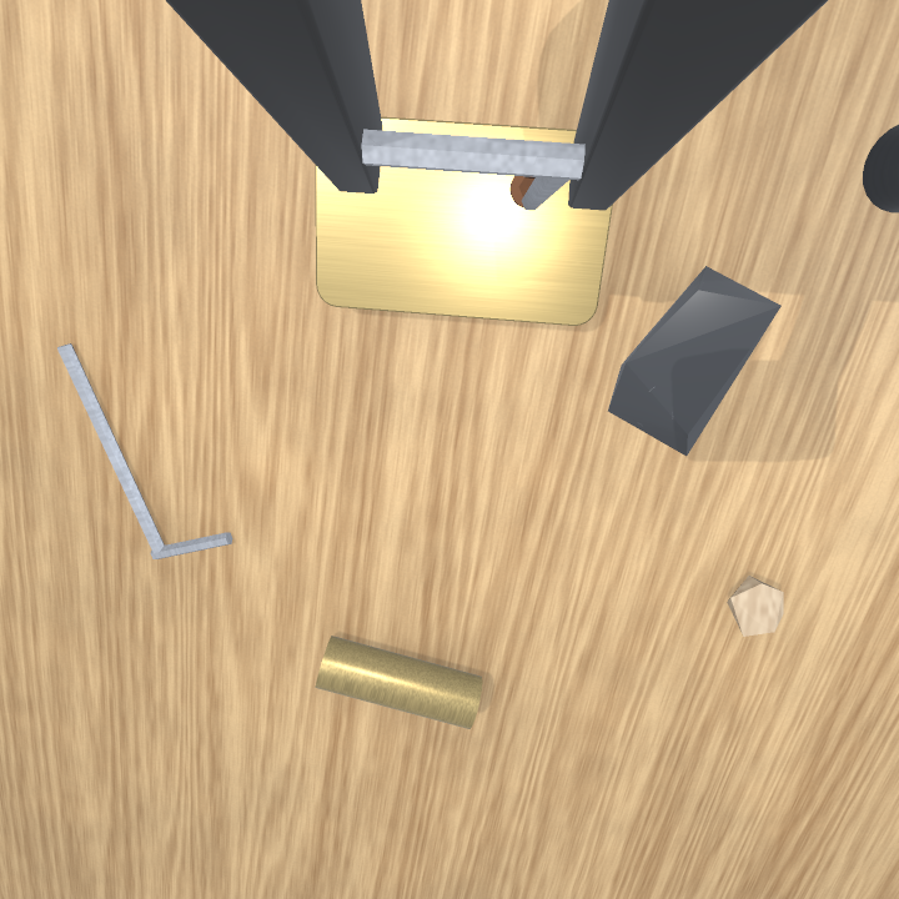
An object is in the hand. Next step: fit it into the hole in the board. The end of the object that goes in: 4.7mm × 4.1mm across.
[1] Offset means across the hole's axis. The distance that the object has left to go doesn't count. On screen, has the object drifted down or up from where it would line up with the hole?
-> Down
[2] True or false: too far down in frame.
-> True
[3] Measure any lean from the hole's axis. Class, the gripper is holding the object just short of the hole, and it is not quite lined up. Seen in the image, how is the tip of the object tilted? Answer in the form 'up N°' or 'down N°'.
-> down 3°
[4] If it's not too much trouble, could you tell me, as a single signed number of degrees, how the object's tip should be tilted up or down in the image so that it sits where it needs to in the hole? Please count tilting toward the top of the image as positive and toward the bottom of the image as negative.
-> +3°
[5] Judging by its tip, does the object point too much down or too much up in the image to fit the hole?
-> down
